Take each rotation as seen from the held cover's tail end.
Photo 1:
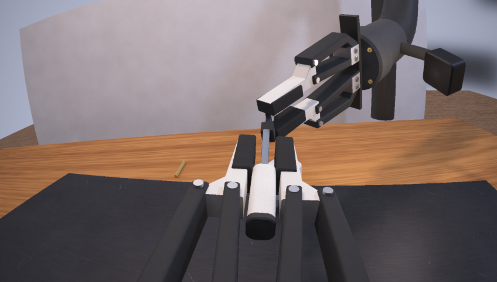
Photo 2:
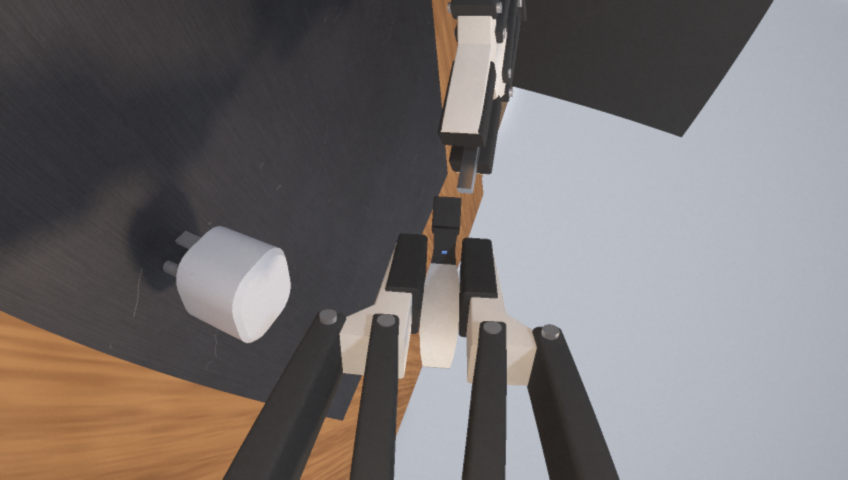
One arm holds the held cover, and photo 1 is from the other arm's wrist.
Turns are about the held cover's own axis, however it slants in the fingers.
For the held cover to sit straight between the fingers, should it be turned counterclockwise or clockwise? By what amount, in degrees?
0°
